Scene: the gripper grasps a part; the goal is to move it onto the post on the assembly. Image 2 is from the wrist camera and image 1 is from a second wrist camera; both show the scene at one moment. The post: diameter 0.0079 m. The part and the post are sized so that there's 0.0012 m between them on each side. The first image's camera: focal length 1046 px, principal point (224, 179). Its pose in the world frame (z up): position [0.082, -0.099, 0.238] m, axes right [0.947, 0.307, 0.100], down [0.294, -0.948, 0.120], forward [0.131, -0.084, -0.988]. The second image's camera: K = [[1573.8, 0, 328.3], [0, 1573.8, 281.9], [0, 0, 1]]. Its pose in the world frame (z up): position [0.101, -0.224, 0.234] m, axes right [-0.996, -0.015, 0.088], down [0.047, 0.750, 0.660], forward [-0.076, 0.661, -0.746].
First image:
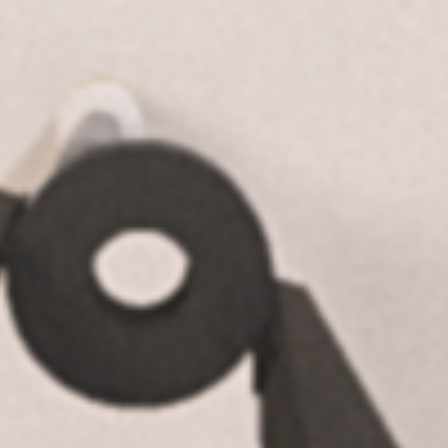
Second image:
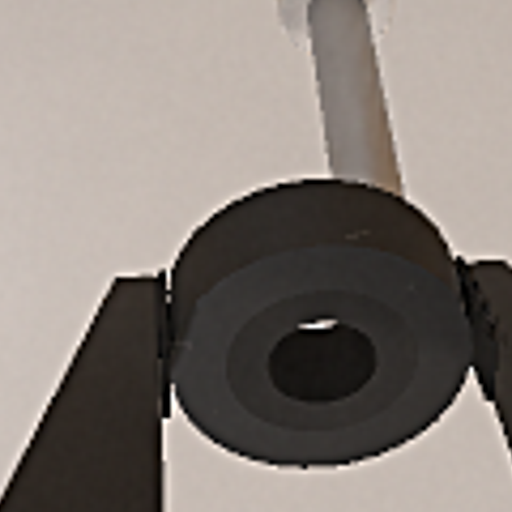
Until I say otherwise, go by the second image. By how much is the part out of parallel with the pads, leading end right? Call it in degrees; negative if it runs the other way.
0

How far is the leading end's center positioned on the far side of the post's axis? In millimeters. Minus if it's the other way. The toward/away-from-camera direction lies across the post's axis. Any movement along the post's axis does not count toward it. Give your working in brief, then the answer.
Leading end at (311, 290), post at (392, 331)
Gap along the axis ≈ 1.5 mm
Pushed straight on, it lands at (310, 280)
Its miss has a component of 63.3 px toward the camera
Scale that way ≈ 7.28 px/mm
Offset = 63.3 / 7.28 = 8.7 mm
So: -8.7

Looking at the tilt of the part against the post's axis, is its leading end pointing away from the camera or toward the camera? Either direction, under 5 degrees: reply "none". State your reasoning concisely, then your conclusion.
If it were straight, the part would be seen about 42° from end-on
It's seen about 41° from end-on
Its tail end leans 42 - 41 = 1° toward the camera, so its leading end points away from the camera
So: none
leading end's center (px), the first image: (140, 259)
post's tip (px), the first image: (89, 173)
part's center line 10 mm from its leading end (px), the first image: (140, 279)
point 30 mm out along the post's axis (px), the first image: (79, 213)
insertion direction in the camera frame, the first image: [-0.10, -0.12, 0.99]
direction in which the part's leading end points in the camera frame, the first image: [-0.08, -0.13, 0.99]
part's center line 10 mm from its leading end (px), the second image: (321, 359)
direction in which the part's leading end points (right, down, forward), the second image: [-0.10, -0.65, 0.76]
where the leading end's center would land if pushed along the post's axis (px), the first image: (140, 257)
